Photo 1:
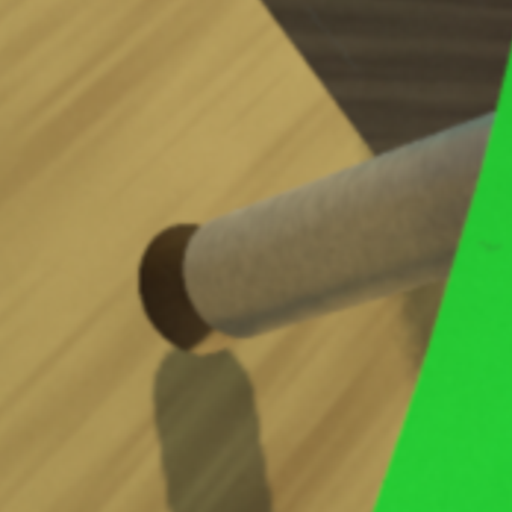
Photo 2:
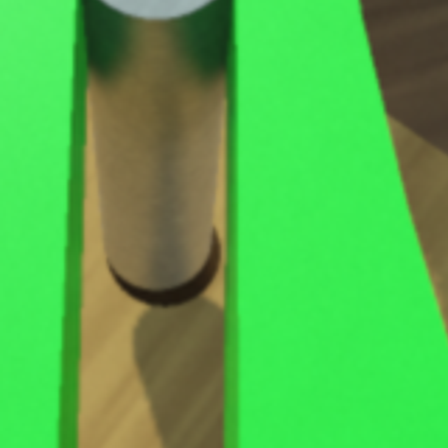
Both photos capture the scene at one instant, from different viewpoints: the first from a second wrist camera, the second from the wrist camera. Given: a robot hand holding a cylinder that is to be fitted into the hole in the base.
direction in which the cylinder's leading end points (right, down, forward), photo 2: [0.05, 0.36, 0.93]

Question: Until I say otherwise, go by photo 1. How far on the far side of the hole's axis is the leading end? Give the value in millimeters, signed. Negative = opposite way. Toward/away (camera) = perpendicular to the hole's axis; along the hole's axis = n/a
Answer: -1
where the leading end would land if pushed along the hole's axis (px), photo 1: (188,293)
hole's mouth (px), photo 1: (195,288)
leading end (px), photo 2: (156,236)
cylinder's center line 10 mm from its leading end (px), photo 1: (370,231)
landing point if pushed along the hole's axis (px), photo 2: (156,257)
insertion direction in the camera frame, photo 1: [-0.73, 0.22, 0.64]
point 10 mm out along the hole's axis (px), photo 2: (164,196)
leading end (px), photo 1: (237,276)
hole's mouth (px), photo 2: (163,251)

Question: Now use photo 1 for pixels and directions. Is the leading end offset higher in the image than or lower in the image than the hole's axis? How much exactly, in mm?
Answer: 0 mm

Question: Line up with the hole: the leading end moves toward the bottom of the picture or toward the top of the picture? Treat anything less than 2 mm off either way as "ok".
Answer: ok
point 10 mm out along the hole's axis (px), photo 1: (321,244)
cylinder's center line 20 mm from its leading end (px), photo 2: (157,105)

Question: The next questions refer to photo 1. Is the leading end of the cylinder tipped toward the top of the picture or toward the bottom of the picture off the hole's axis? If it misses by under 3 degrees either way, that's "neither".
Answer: neither
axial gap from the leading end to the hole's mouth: 4 mm
